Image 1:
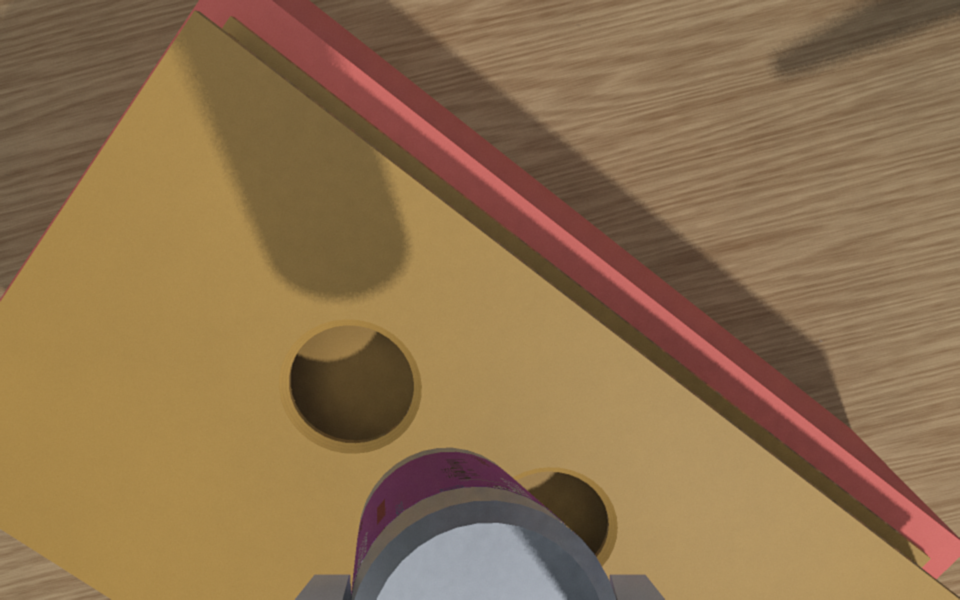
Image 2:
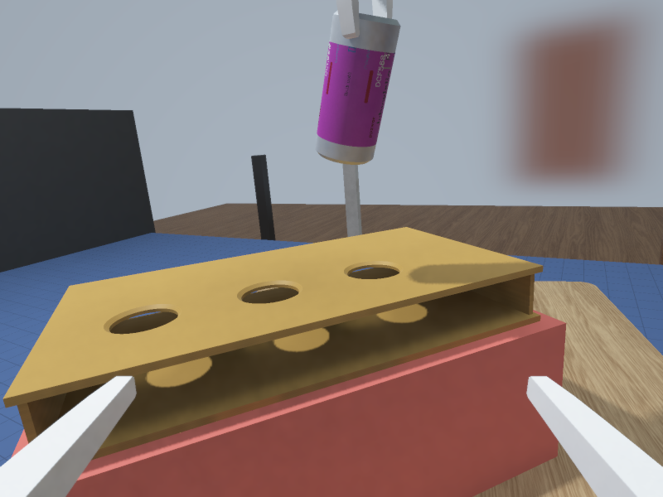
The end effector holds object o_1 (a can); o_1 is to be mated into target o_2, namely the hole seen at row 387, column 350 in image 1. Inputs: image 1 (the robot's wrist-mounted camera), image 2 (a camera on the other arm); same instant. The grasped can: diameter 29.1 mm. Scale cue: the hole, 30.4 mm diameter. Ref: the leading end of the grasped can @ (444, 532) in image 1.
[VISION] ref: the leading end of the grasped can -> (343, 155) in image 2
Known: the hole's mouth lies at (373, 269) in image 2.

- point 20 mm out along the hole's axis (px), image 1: (337, 420)
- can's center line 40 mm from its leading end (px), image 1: (467, 592)
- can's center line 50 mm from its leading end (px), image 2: (362, 44)
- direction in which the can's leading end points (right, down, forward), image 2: [-0.15, 0.86, 0.48]
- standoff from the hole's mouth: 6.65 cm
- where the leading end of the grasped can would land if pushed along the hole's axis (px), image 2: (352, 283)
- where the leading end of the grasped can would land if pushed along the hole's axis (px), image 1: (455, 392)

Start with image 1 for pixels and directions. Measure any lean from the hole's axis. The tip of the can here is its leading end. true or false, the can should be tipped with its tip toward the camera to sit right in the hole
true

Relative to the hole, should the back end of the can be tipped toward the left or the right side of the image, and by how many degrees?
Toward the left side, 2 degrees

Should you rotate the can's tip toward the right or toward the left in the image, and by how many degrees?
Toward the right, 2°

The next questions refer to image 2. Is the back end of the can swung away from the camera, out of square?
No

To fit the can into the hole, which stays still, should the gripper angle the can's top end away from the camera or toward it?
Angle the top end 14 degrees away from the camera.
